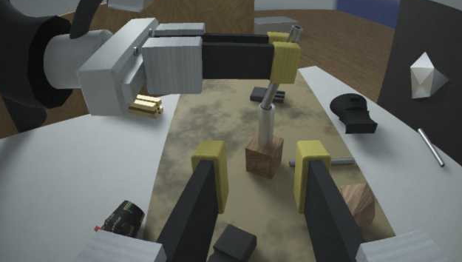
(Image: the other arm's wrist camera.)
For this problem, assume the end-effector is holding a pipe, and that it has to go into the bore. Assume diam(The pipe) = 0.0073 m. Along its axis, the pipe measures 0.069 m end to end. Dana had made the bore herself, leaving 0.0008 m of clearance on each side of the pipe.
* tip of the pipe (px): (265, 105)
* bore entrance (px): (266, 106)
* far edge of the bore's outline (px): (266, 103)
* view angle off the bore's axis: 57.6°
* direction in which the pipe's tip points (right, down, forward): [-0.29, 0.73, 0.62]
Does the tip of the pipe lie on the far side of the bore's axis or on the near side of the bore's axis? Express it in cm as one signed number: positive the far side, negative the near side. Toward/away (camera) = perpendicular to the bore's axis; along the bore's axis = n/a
-0.18
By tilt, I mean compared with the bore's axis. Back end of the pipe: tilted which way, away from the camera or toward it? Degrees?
Toward the camera, 8.0°
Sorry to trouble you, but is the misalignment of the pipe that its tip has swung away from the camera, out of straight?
Yes
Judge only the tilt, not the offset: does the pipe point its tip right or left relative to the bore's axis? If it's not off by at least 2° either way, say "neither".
left
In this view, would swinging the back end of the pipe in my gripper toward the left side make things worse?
No
